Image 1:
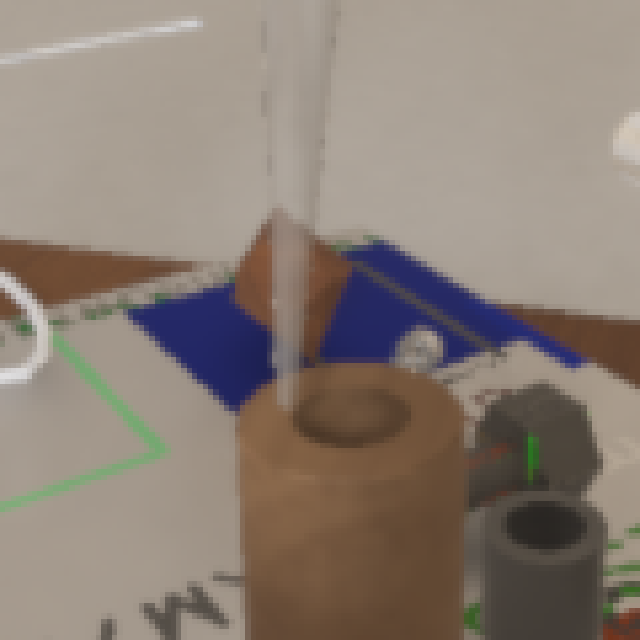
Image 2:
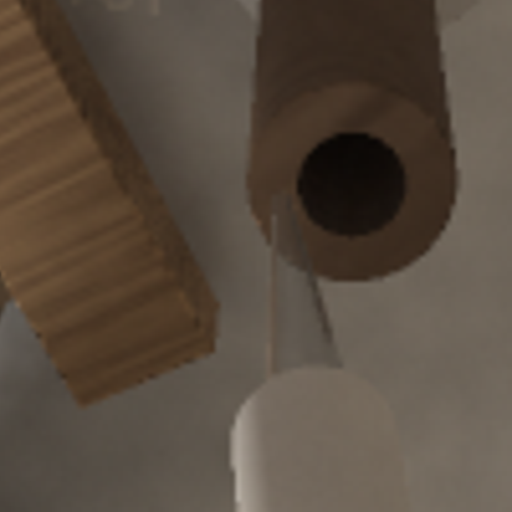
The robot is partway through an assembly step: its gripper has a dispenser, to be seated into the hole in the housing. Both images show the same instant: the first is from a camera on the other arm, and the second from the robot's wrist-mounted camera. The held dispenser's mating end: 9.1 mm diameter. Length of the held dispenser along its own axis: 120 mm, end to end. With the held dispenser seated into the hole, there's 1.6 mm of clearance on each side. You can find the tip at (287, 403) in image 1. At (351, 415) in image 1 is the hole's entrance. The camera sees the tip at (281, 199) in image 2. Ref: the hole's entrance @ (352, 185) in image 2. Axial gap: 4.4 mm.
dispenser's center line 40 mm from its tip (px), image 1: (299, 8)
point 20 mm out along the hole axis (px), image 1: (348, 238)
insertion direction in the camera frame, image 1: [-0.01, 0.95, 0.30]
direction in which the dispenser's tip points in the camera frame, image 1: [-0.07, 0.96, 0.26]
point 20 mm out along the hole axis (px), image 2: (354, 259)
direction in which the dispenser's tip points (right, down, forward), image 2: [-0.08, -0.61, 0.79]
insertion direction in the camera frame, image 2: [-0.01, -0.61, 0.79]
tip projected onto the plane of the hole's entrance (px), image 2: (282, 183)
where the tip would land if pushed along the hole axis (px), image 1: (288, 442)
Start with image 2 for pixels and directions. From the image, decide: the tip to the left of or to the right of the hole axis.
left
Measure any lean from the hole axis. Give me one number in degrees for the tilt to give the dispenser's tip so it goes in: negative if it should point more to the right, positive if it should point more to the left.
-4°
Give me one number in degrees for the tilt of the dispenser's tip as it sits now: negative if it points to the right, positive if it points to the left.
+4°
